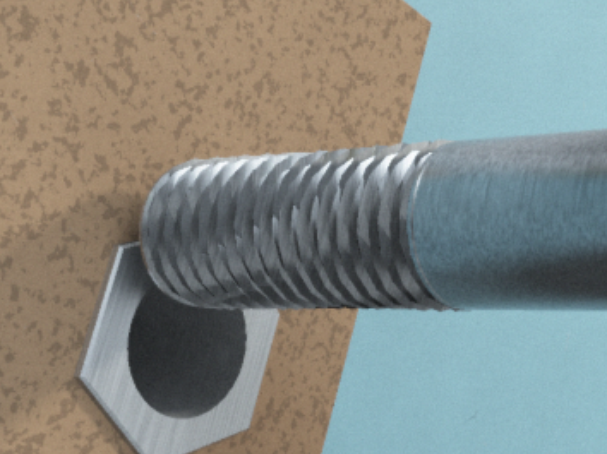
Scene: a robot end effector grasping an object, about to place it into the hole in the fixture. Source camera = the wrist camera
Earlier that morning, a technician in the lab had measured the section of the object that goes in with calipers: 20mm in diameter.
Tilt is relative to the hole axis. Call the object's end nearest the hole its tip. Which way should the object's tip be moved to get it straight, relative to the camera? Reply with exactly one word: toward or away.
toward
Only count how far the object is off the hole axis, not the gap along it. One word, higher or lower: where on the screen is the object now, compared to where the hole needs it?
higher
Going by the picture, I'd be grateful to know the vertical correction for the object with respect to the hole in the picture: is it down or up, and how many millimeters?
Down, 14.7 mm
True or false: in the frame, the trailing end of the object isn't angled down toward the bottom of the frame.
True
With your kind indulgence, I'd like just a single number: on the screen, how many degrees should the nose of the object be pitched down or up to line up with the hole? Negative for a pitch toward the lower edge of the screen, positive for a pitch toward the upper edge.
+3°
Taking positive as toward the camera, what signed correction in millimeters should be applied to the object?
-4.5 mm
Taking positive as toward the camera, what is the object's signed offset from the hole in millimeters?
+4.5 mm
